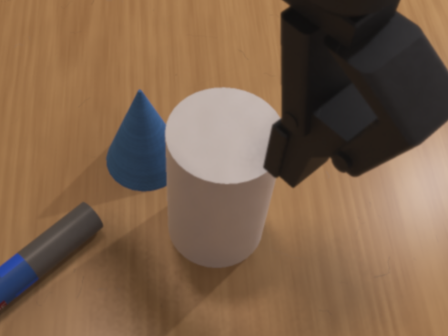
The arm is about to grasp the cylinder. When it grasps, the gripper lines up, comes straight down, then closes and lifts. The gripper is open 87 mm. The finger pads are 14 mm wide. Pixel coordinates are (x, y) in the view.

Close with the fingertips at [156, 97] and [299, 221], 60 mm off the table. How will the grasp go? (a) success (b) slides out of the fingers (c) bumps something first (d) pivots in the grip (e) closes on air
a
